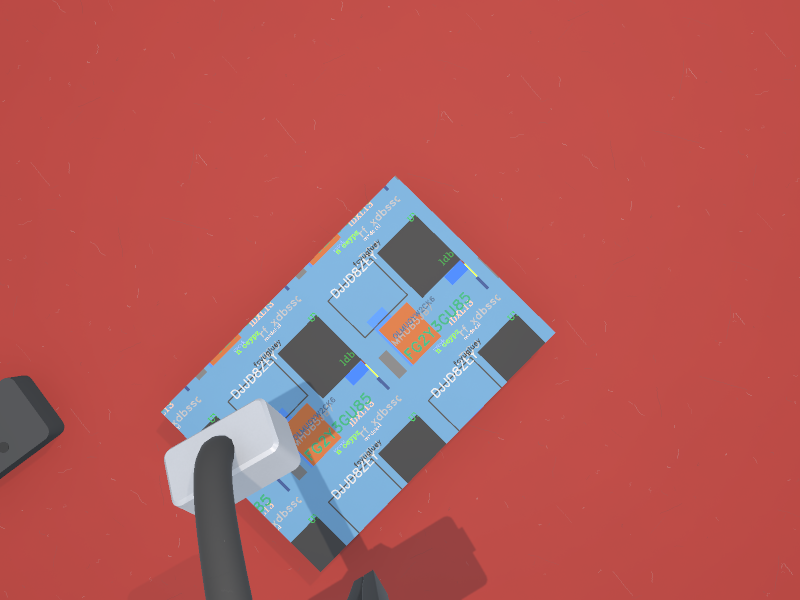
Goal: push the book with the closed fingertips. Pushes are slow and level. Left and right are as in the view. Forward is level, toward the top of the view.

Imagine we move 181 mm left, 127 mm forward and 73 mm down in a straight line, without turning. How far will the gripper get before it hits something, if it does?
About 158 mm
